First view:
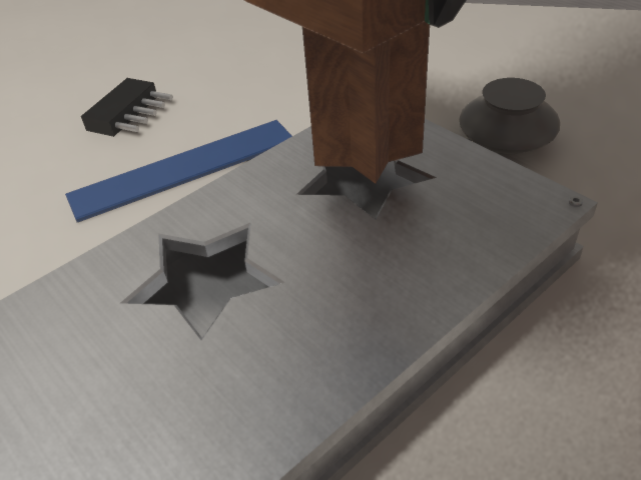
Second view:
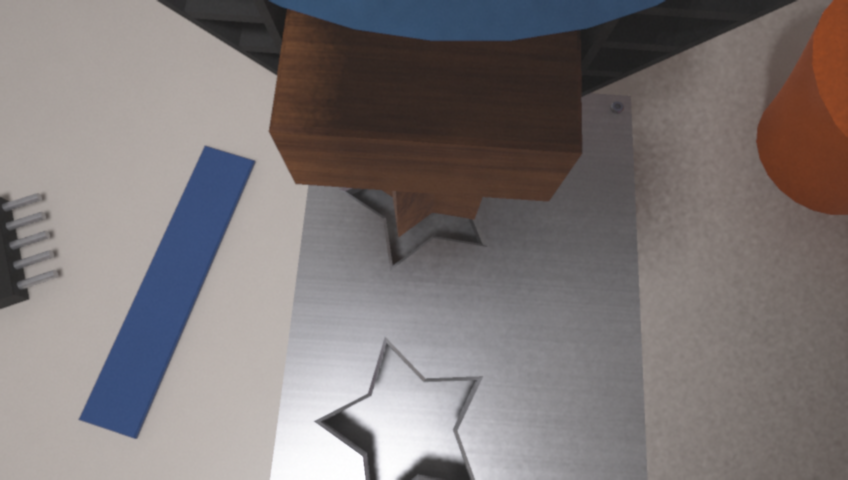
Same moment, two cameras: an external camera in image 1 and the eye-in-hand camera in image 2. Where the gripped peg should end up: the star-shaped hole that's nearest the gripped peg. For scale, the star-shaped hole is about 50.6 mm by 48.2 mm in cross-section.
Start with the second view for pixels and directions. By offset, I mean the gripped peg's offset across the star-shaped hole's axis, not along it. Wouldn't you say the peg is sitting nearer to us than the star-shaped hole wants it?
No
